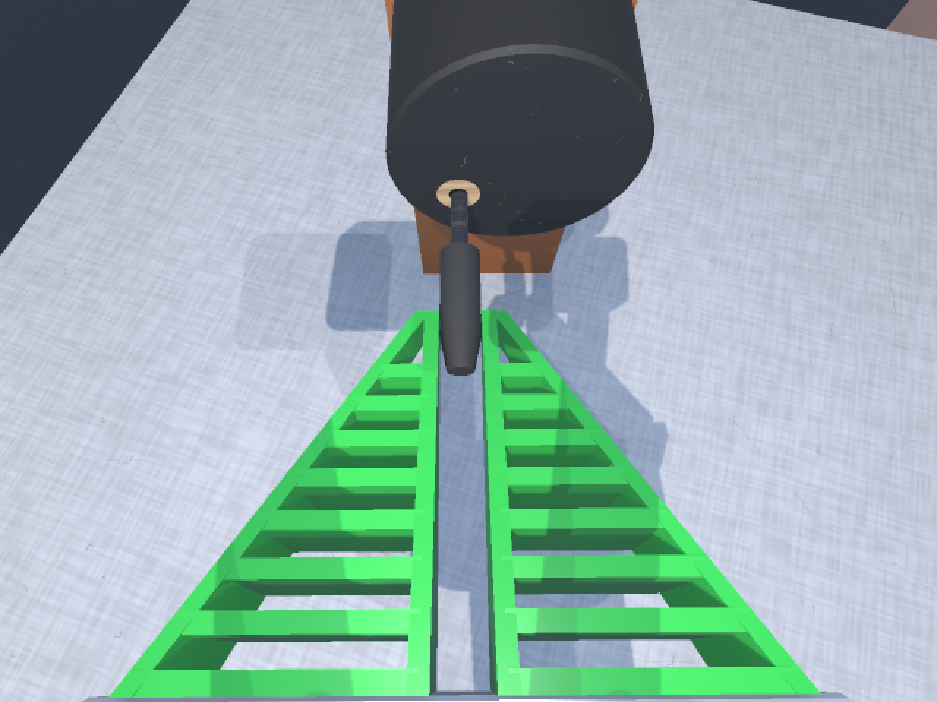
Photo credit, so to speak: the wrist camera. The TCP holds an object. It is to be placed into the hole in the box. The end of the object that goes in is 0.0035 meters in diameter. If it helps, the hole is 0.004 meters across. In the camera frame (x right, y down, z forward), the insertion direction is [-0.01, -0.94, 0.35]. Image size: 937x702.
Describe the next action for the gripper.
It's lined up and straight, so slide it straight in.
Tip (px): (459,194)
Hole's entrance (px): (458,194)
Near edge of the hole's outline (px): (458,188)
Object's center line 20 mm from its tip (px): (460,279)
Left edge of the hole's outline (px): (448,194)
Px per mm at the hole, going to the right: 4.8
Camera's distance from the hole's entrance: 11.3 cm
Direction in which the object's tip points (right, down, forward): [-0.01, -0.94, 0.35]
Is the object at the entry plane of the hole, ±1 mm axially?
Yes
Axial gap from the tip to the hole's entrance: 0.2 mm
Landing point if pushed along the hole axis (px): (459,194)
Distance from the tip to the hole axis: 0.2 mm
